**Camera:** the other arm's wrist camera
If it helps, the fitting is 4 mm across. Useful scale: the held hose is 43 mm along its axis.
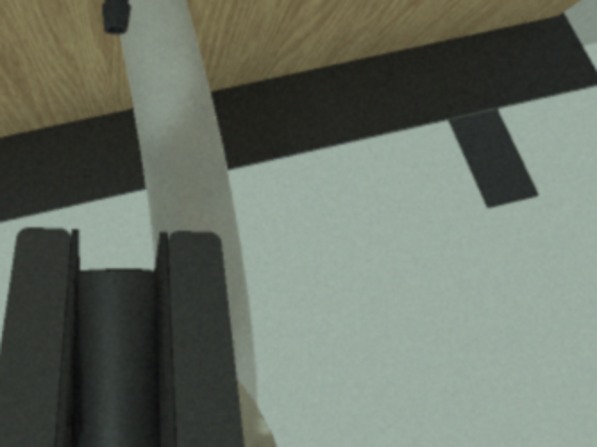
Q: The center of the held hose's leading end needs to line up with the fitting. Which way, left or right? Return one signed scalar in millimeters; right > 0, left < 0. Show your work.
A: Leading end at (115, 270), fitting at (115, 30)
Gap along the axis ≈ 28.9 mm
Pushed straight on, it lands at (121, 34)
Its miss has a component of 6.1 px right
Scale that way ≈ 7.62 px/mm
Offset = 6.1 / 7.62 = 0.8 mm
So: -0.8
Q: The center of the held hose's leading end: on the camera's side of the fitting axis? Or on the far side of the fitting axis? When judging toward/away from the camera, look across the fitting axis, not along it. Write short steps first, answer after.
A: Leading end at (115, 270), fitting at (115, 30)
Gap along the axis ≈ 28.9 mm
Pushed straight on, it lands at (121, 34)
Its miss has a component of 4.5 px away from the camera
Scale that way ≈ 3.14 px/mm
Offset = 4.5 / 3.14 = 1.4 mm
So: Far side
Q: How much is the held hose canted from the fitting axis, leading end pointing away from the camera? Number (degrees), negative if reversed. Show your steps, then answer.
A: Leading end at (115, 270)
10 mm back along its center line: (115, 374)
If it were straight, that would be at (112, 373)
The difference has a component of 0.0 px towards the camera
At about 0.84 px/mm, that's 0.0 / 0.84 = 0.0 mm
Its back end leans asin(0.0 / 10) = 0° that way
So: 0
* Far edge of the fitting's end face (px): (115, 35)
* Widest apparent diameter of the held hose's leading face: 80 px
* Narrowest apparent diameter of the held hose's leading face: 5 px
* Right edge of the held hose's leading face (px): (155, 270)
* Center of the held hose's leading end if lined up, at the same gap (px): (108, 269)
